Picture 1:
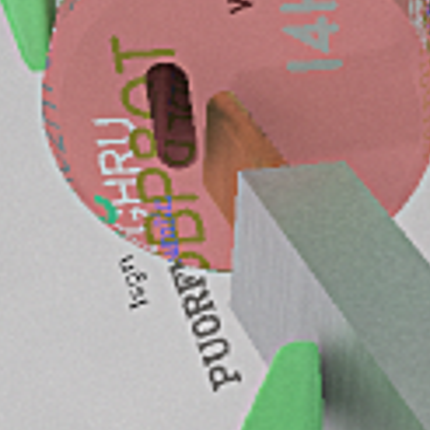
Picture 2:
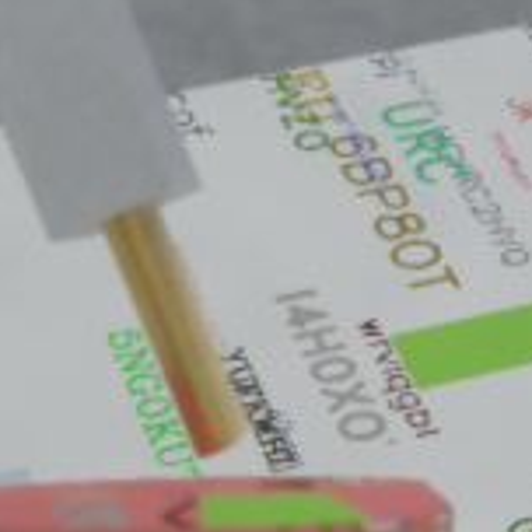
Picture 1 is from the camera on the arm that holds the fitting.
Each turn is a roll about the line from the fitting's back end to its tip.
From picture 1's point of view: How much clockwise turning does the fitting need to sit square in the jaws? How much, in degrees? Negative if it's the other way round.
-10

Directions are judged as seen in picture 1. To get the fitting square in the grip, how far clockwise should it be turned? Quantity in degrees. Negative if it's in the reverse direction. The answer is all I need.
-10
